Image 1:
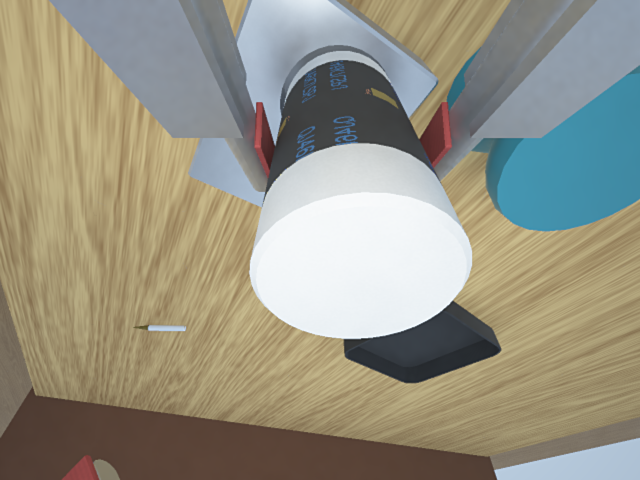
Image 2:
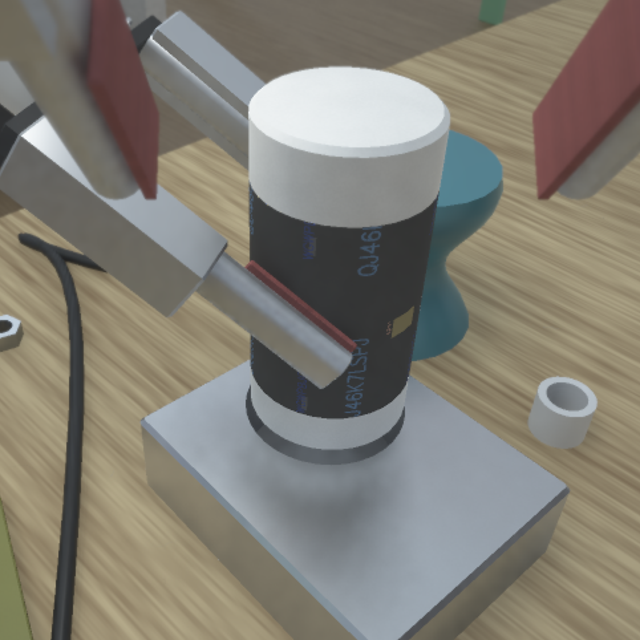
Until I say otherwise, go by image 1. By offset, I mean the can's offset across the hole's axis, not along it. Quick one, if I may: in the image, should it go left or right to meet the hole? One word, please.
left
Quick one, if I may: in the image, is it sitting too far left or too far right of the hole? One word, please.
right
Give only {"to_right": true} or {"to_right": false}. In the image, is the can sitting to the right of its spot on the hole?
{"to_right": true}
